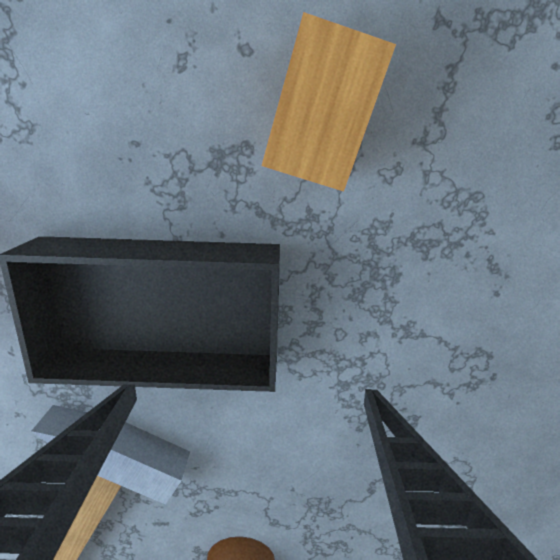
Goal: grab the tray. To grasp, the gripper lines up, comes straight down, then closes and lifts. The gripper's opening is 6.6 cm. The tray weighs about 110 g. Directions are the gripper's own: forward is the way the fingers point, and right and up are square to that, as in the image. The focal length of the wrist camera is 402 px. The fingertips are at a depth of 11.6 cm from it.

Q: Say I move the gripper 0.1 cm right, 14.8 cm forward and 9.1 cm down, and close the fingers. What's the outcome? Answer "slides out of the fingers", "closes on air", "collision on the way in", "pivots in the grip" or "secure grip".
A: collision on the way in
